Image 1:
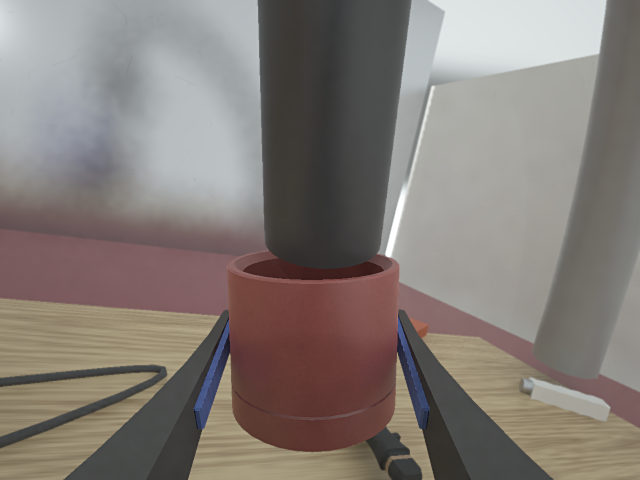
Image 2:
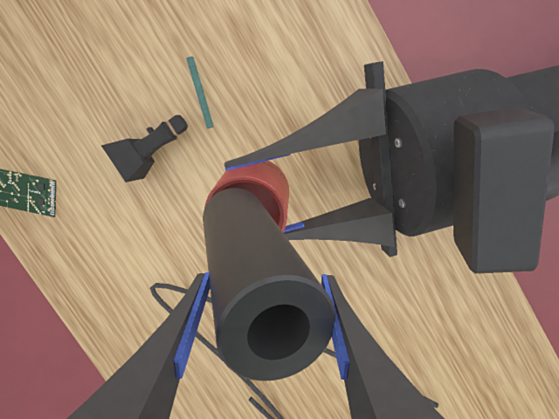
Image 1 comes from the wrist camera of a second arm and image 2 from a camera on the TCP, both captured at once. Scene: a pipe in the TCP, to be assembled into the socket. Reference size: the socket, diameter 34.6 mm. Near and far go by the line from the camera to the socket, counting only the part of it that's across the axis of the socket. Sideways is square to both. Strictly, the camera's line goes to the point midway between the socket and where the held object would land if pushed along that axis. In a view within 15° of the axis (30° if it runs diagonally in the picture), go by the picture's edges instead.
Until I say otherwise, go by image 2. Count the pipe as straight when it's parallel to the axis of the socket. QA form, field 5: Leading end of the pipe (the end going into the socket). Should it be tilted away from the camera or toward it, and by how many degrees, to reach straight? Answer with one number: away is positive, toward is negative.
-13°
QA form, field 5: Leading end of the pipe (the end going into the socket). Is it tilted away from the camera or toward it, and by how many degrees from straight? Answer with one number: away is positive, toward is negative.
13°
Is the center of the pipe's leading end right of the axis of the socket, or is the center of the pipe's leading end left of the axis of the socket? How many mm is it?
Left, 4.9 mm
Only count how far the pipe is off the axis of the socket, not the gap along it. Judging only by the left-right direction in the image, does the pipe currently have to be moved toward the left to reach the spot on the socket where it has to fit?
No
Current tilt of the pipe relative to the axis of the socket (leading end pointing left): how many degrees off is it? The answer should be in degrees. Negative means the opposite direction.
14
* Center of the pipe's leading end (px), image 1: (322, 238)
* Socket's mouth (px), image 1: (313, 260)
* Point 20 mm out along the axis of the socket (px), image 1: (313, 179)
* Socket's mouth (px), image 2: (245, 216)
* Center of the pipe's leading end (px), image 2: (234, 217)
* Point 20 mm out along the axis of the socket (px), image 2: (238, 235)
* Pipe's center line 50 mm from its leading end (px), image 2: (251, 263)
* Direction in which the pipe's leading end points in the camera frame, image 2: [-0.25, -0.29, 0.92]
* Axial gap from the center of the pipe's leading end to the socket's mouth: 4.9 mm
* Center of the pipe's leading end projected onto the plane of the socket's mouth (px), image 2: (235, 213)
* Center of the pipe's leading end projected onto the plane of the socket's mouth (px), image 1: (322, 257)
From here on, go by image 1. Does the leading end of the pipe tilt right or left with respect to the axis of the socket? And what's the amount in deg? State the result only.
Left, 2°
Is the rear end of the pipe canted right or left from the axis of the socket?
Right
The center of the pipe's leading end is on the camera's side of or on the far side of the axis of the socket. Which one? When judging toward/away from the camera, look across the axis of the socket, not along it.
Far side
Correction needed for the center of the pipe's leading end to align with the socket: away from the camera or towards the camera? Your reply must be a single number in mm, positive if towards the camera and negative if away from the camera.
4.4
